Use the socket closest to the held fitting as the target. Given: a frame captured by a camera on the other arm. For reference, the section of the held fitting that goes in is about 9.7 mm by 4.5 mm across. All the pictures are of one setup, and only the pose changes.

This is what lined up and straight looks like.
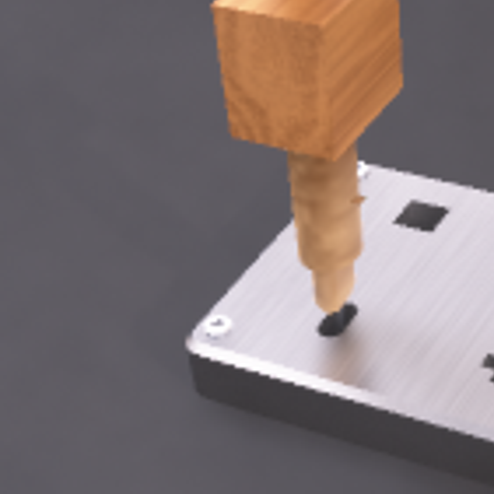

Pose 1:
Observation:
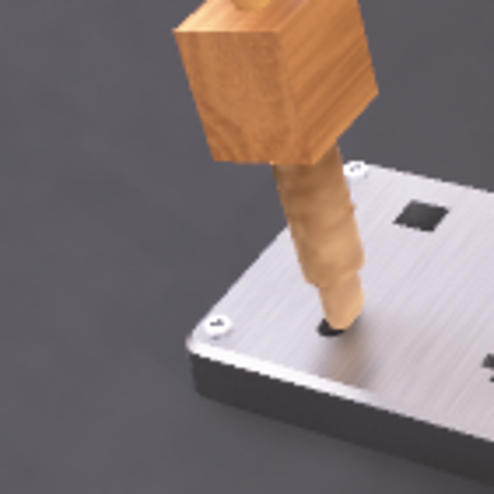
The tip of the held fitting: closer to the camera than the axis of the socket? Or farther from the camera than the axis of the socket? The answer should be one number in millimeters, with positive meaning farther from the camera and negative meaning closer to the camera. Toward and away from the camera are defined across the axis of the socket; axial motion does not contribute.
-0.8
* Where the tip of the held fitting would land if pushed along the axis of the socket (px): (347, 321)
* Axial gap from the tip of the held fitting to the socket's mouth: 1.1 mm

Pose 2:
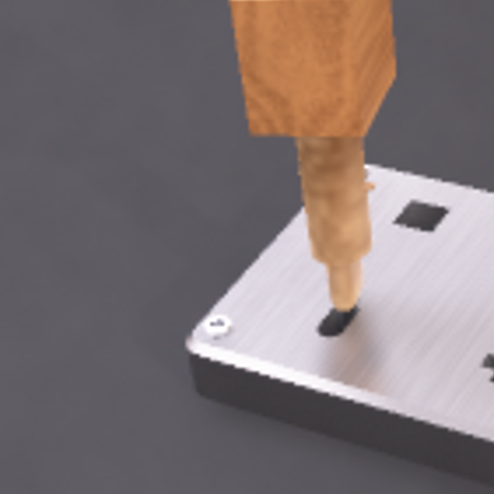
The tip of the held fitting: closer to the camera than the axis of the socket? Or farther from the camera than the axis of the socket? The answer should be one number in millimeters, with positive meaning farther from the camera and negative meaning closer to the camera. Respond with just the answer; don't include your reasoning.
3.3
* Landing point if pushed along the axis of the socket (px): (348, 306)
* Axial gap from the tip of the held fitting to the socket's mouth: 1.8 mm
